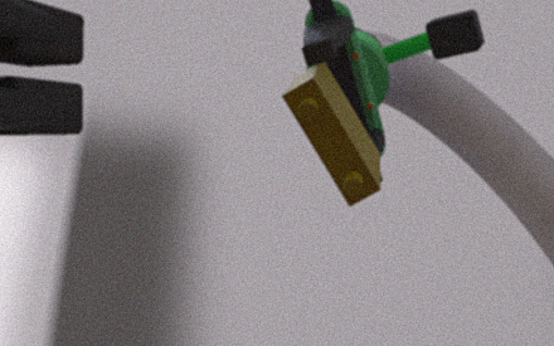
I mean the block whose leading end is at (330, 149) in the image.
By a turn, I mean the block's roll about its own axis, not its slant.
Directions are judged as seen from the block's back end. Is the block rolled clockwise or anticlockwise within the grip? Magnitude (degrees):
clockwise, 15°
